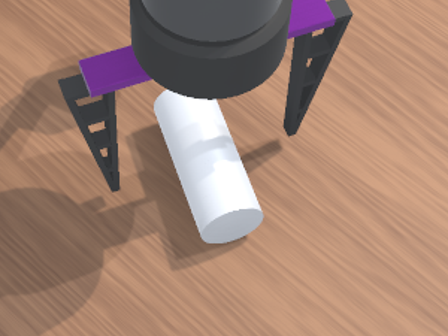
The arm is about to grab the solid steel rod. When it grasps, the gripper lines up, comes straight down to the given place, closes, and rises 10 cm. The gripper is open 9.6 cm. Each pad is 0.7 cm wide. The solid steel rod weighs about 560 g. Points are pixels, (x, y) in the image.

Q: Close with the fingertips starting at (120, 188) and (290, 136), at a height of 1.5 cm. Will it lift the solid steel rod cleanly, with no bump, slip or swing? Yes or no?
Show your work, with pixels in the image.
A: Way in: clear.
The fingers overlap it by 1.8 cm from their tips.
Width at the pads: 3.3 cm
Once gripped, the pads press on it head-on.
Weight: about 560 g
Center of mass: (206, 160), 0.0 cm horizontally from the middle of where it's gripped
The pads can hold that.
Answer: Yes
